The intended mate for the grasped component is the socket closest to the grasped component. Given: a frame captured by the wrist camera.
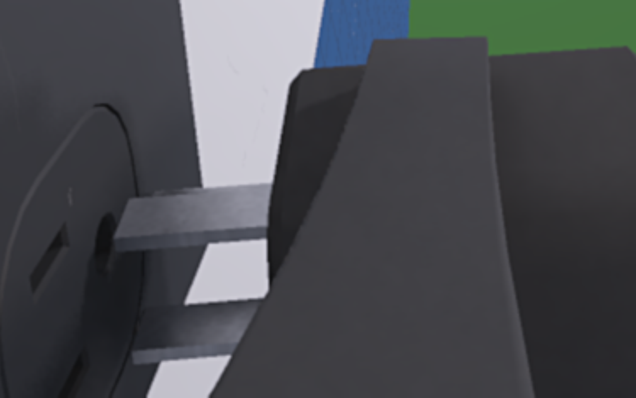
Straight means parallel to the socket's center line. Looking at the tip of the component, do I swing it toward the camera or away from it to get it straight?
Away
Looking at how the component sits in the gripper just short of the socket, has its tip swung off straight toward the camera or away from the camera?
Its tip has swung 4.3° toward the camera.
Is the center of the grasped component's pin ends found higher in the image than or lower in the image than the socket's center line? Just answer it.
Higher
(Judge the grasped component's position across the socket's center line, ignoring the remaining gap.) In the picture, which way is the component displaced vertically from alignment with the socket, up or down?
Up
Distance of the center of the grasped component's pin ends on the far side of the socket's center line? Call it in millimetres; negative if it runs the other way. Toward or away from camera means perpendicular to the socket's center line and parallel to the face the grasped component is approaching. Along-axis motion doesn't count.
11.7
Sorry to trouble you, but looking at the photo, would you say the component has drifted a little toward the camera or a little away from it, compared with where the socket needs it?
away
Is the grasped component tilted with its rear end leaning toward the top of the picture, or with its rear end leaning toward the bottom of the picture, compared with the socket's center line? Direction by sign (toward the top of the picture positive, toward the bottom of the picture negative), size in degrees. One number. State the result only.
3.5
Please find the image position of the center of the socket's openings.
(83, 285)
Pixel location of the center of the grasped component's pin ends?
(139, 248)
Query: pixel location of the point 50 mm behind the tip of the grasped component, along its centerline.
(622, 209)
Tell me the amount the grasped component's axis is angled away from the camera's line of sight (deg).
76.1°
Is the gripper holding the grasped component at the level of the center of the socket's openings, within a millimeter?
Yes
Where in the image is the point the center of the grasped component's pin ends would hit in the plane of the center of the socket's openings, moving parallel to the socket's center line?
(130, 248)
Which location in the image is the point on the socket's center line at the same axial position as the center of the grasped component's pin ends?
(93, 284)
